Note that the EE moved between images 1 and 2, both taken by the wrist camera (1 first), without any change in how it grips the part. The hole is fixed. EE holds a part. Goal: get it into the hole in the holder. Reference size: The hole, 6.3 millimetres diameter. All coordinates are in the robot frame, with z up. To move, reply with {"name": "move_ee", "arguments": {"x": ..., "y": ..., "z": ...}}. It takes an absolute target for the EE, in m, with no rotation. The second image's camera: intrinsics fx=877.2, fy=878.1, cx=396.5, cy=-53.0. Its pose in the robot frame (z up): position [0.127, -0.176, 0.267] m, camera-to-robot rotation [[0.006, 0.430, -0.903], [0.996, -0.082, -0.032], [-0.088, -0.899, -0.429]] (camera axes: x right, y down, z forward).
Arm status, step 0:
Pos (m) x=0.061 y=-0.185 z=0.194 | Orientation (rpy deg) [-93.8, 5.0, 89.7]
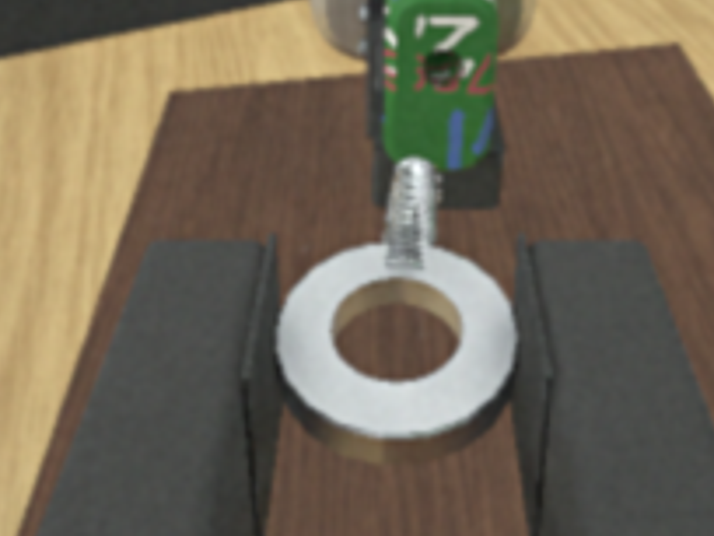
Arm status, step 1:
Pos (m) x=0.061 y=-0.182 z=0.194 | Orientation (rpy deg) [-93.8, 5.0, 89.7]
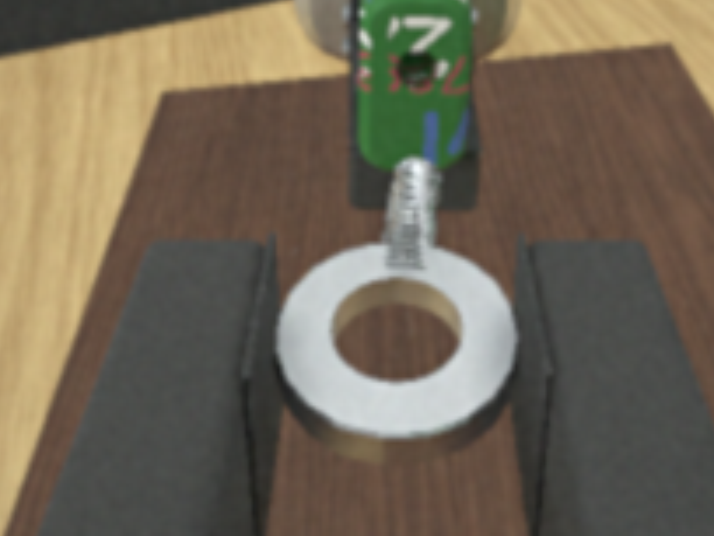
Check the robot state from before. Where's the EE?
x=0.061 y=-0.182 z=0.194
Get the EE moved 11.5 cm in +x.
{"name": "move_ee", "arguments": {"x": 0.176, "y": -0.182, "z": 0.194}}
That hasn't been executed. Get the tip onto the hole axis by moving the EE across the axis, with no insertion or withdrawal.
{"name": "move_ee", "arguments": {"x": 0.061, "y": -0.181, "z": 0.199}}
